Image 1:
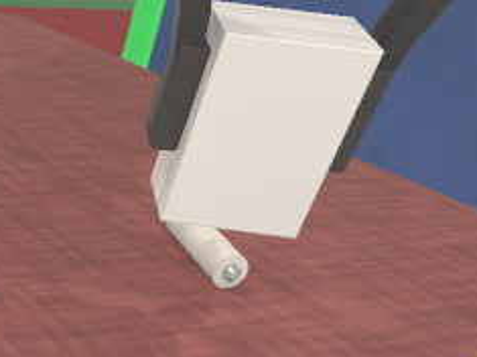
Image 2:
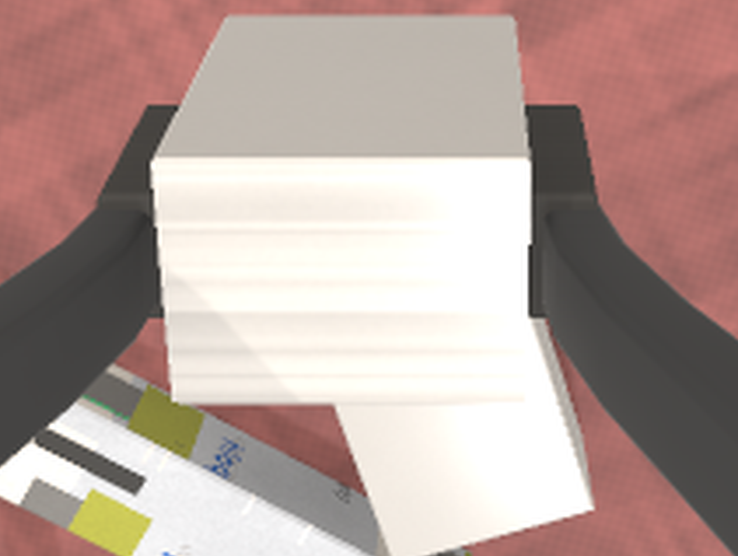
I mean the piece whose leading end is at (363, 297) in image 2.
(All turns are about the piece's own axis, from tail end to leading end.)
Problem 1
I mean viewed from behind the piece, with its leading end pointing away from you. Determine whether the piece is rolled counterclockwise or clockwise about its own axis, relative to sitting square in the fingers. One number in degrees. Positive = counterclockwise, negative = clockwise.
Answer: 0.0
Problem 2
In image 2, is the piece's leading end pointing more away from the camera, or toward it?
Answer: Away
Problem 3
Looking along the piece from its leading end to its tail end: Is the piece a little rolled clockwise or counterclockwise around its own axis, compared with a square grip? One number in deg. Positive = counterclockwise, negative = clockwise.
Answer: 0.0
